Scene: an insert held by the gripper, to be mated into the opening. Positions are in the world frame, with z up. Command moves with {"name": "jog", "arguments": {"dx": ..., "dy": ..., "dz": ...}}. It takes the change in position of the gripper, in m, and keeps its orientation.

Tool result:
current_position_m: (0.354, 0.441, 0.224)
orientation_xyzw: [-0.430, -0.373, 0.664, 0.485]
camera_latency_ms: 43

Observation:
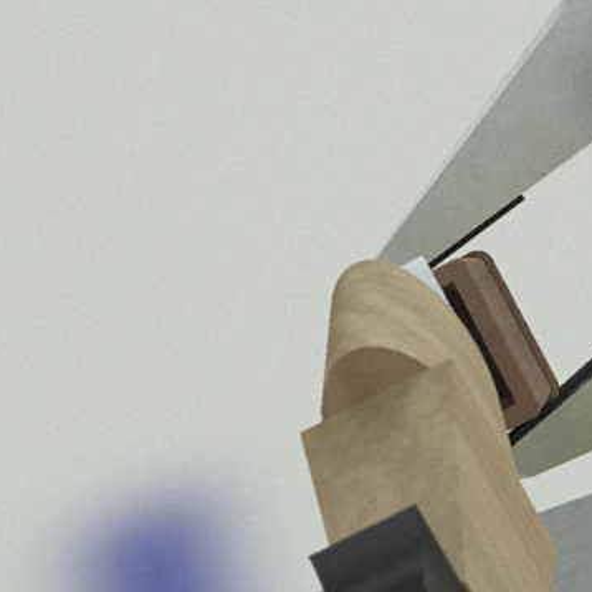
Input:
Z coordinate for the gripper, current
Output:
0.224 m

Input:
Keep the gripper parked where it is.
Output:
{"name": "jog", "arguments": {"dx": 0.000, "dy": 0.000, "dz": 0.000}}
